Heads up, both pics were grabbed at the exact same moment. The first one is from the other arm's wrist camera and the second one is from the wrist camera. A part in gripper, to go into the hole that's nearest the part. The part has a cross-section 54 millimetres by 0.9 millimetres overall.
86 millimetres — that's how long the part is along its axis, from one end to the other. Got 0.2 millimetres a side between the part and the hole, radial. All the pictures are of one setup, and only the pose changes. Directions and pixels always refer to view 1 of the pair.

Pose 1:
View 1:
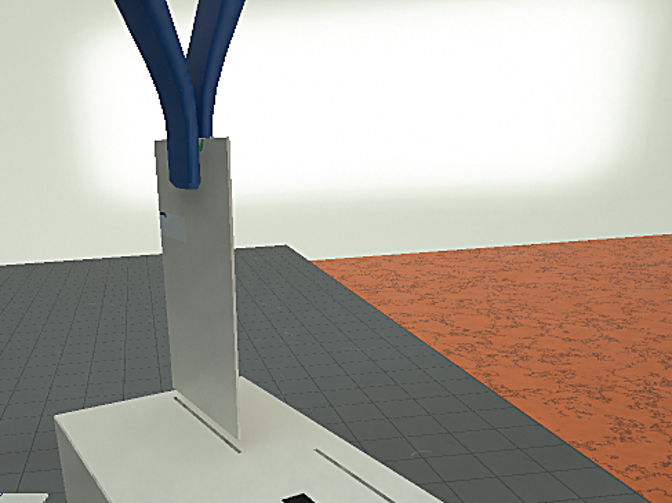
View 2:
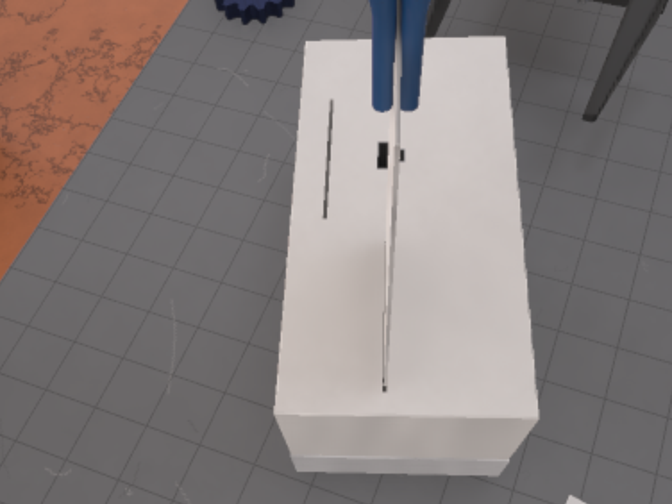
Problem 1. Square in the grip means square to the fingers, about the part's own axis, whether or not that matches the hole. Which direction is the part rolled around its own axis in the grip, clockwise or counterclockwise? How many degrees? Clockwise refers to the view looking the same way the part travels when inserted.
0 deg
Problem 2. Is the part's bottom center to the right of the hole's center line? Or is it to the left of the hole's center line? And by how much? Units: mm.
0.0 mm
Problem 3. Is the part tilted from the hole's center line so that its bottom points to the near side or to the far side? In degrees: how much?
0 deg
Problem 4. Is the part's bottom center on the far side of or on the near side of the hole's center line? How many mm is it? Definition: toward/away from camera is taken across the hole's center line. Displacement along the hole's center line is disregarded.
0.0 mm
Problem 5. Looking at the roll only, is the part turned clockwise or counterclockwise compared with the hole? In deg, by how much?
0 deg
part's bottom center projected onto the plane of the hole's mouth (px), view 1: (204, 422)

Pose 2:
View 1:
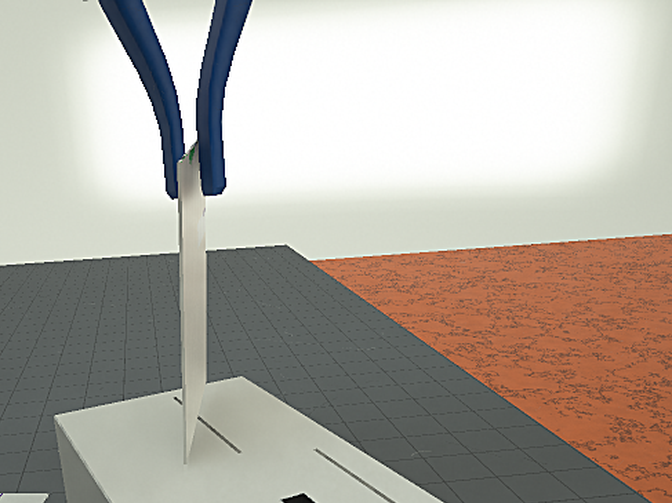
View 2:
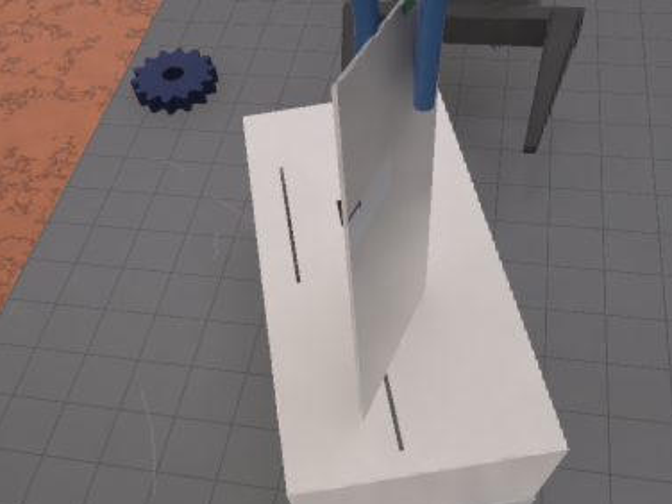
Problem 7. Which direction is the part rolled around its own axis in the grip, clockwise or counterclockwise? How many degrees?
20 deg clockwise
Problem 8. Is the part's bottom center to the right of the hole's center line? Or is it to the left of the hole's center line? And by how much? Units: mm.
2.6 mm left
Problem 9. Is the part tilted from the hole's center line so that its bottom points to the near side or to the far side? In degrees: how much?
7 deg to the far side
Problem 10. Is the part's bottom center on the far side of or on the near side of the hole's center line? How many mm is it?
4.7 mm to the near side
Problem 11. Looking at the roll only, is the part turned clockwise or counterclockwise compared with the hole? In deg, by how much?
31 deg clockwise
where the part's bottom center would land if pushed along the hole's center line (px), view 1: (196, 428)

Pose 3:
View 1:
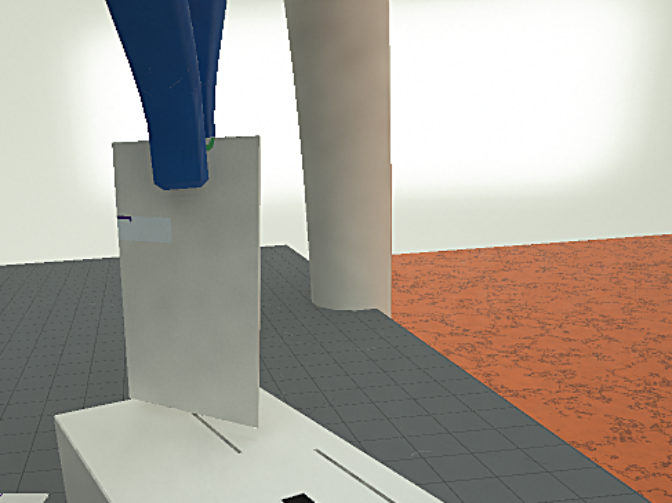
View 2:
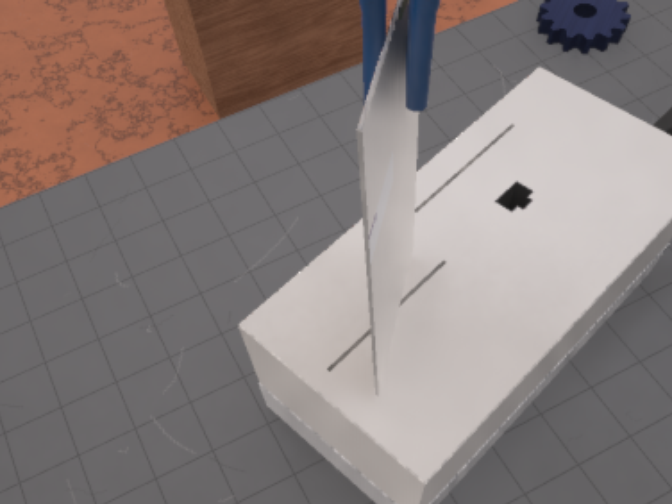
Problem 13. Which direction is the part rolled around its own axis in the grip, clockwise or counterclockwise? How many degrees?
11 deg clockwise
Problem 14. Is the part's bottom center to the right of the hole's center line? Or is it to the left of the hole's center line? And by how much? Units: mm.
4.5 mm left
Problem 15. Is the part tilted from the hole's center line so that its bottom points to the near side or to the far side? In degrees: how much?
2 deg to the near side
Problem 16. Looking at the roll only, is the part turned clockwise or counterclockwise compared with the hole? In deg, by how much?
30 deg counterclockwise
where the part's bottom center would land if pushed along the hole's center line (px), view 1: (190, 422)

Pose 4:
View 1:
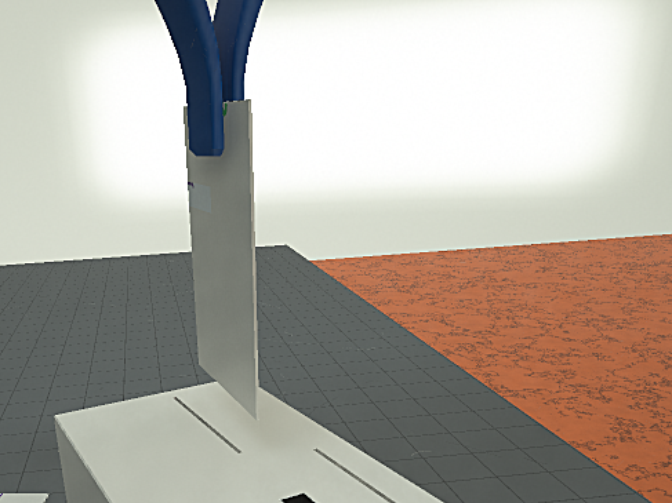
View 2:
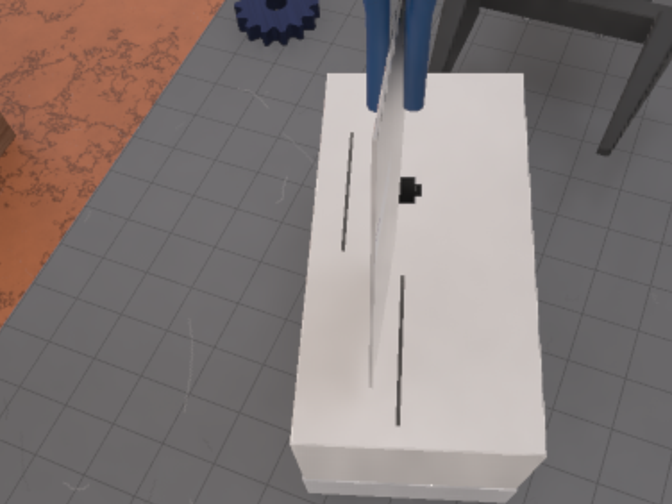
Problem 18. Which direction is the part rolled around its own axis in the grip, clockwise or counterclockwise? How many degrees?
7 deg clockwise
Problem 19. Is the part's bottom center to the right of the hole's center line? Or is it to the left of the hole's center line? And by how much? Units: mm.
7.9 mm right
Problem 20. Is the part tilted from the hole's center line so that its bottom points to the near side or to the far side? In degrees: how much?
1 deg to the far side
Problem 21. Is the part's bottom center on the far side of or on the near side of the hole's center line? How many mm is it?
2.9 mm to the near side
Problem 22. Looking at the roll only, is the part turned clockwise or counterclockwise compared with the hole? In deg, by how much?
6 deg clockwise
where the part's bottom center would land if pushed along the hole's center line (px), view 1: (227, 424)
